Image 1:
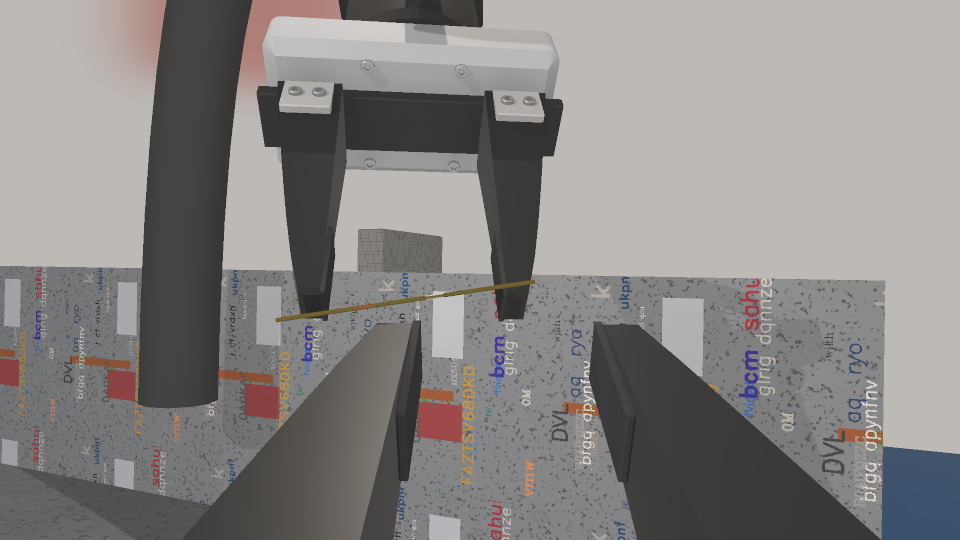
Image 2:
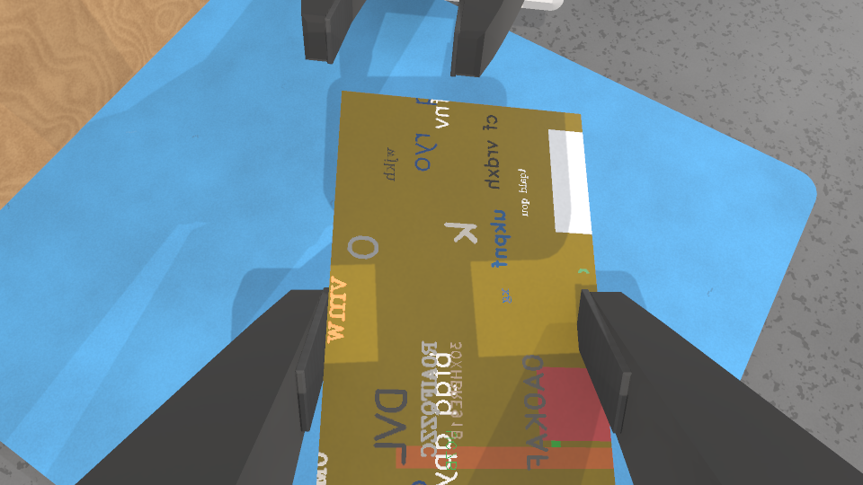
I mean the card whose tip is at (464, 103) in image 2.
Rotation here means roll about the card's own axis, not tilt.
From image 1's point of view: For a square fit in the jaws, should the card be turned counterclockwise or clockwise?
Clockwise

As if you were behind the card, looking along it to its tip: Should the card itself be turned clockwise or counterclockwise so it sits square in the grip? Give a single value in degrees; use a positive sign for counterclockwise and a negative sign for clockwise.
9

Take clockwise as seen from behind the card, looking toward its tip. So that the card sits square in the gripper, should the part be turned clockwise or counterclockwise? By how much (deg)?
Counterclockwise, 9 deg

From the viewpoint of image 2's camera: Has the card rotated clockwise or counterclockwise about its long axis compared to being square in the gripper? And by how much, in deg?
Clockwise, 9 deg
